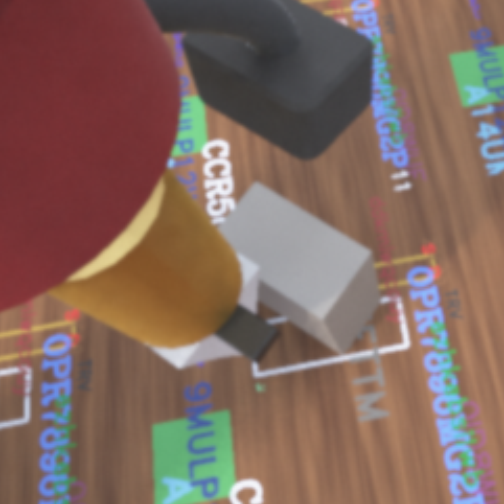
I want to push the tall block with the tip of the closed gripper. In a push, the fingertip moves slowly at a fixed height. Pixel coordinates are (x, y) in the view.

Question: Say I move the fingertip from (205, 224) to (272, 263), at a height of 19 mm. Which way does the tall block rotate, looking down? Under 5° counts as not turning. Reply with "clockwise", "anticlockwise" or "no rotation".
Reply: no rotation
